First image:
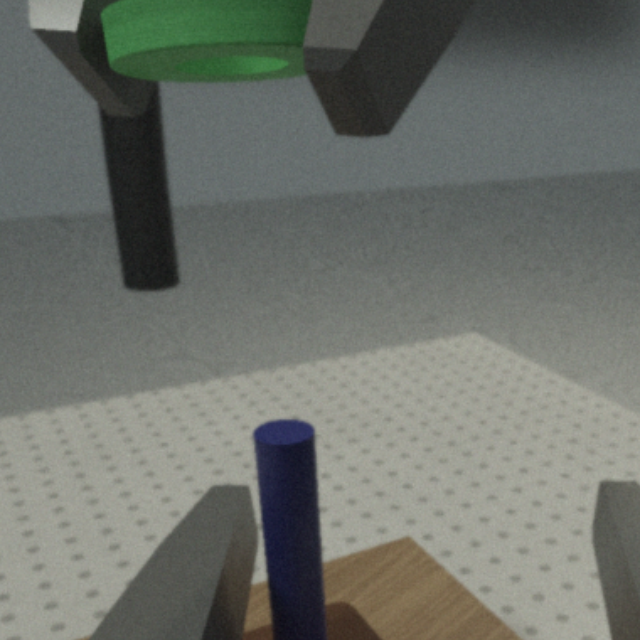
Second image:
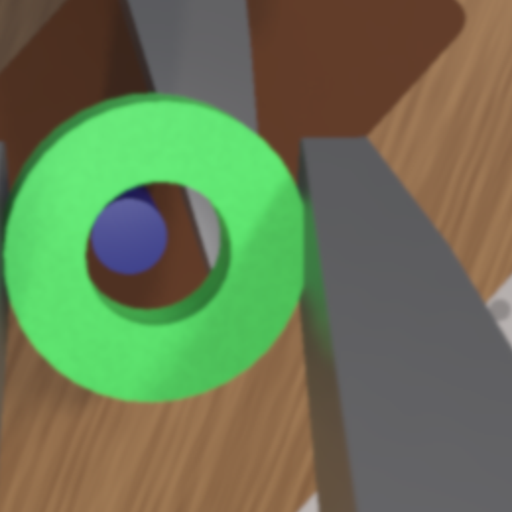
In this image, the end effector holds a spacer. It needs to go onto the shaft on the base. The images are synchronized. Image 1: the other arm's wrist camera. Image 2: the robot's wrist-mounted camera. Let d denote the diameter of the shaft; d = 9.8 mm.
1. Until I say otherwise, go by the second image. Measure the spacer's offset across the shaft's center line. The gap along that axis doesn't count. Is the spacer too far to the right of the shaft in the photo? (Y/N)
Y
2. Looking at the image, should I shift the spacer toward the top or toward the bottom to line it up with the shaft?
Shift it toward the bottom of the image.
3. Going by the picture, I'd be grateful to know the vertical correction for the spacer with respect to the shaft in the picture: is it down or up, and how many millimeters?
Down, 4.8 mm
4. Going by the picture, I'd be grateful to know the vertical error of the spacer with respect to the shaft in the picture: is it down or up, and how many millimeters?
Up, 4.8 mm
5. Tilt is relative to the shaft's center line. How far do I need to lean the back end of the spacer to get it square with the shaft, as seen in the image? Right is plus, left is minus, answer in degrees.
-7°
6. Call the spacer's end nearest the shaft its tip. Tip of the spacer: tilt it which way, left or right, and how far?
7° to the right
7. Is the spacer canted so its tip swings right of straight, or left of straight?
Left
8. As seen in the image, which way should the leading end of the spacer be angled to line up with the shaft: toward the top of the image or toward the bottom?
bottom
